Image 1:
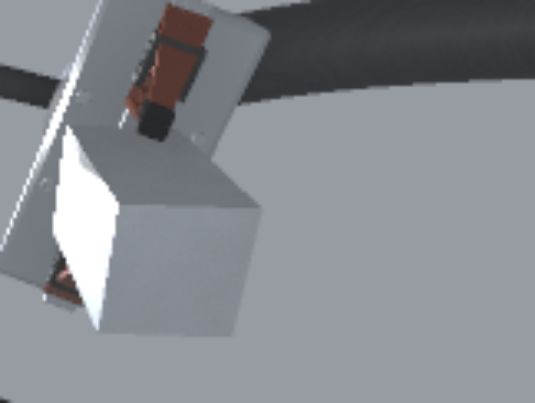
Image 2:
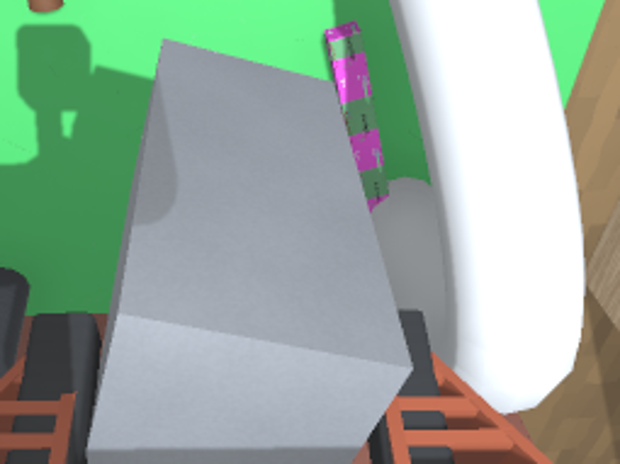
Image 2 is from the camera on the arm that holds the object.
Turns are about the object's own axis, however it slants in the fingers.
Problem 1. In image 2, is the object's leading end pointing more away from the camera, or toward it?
Away

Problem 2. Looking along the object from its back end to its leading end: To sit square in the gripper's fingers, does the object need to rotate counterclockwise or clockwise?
Counterclockwise
